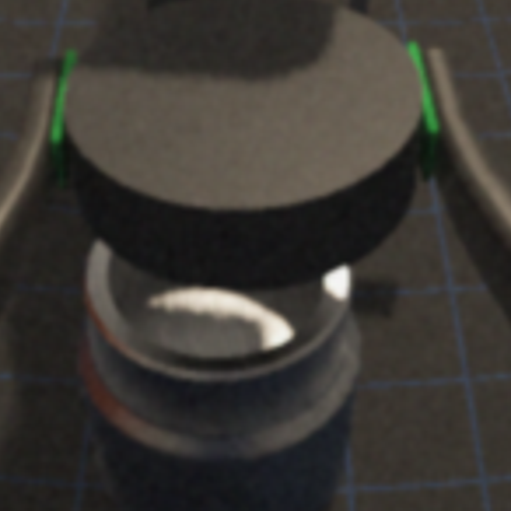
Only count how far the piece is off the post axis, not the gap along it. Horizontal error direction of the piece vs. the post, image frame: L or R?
R

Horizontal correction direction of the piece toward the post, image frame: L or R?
L

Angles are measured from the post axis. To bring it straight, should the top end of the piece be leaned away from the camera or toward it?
Lean it 4 degrees toward the camera.

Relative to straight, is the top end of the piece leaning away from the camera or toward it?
It leans 4 degrees away from the camera.

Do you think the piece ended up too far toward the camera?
Yes
